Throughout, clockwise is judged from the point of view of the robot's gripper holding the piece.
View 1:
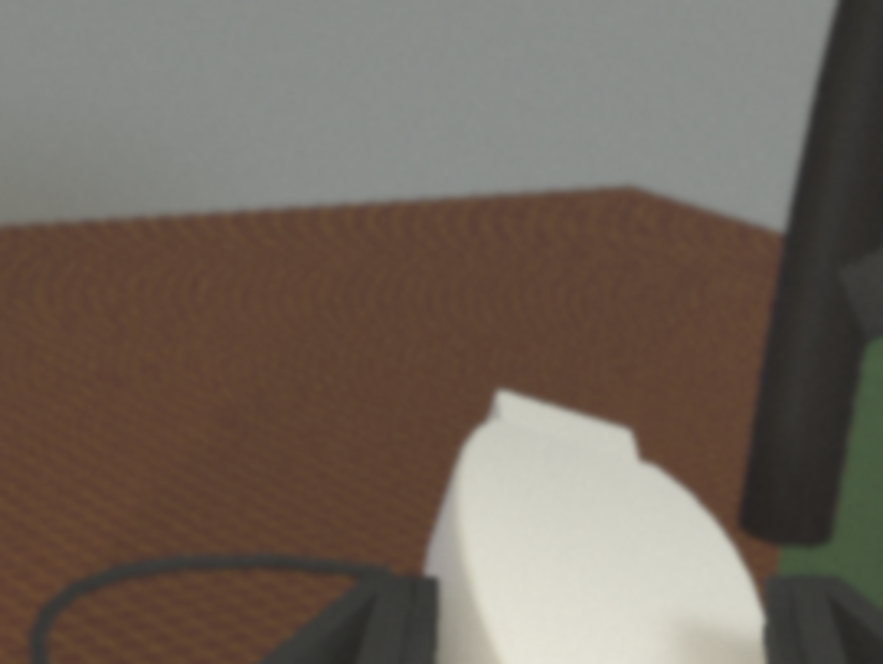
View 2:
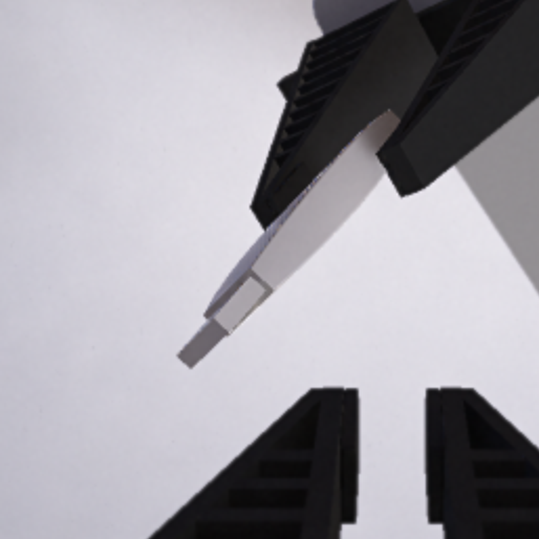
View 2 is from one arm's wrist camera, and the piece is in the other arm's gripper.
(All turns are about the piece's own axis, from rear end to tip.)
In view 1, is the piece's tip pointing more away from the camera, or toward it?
away
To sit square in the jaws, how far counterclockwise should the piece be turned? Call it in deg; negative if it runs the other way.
19.4
